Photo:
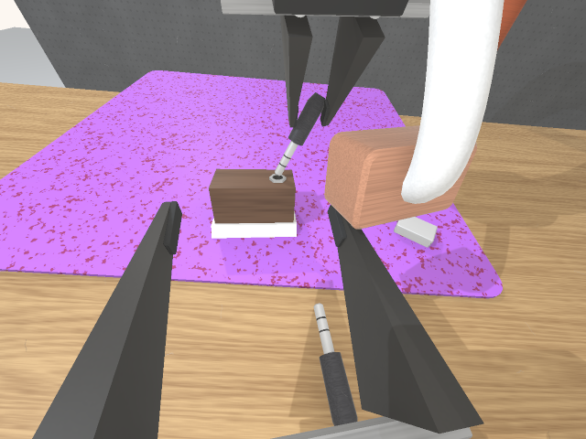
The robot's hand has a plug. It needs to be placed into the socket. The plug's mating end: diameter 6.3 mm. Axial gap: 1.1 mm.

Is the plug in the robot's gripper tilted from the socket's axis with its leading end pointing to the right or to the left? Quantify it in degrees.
26° left
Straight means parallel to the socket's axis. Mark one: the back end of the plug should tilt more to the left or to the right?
left
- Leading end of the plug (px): (277, 174)
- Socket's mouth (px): (277, 177)
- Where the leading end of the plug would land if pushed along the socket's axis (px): (277, 175)
